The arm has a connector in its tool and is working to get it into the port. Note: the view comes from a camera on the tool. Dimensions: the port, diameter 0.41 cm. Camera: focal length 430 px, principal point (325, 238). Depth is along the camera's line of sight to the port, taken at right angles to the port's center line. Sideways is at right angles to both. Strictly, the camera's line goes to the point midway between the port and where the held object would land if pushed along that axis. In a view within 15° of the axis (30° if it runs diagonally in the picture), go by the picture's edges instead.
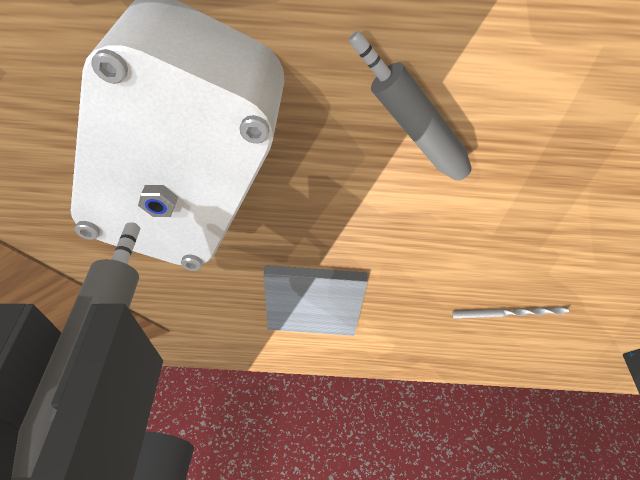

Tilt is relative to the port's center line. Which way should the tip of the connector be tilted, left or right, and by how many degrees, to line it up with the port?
Right, 2 degrees
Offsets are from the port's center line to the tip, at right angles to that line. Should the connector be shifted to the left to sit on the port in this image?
No
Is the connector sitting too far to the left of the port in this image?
Yes
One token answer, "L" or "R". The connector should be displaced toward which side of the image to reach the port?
R
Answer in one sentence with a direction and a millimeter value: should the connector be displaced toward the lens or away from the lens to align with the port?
It should be displaced 3.7 mm away from the lens.
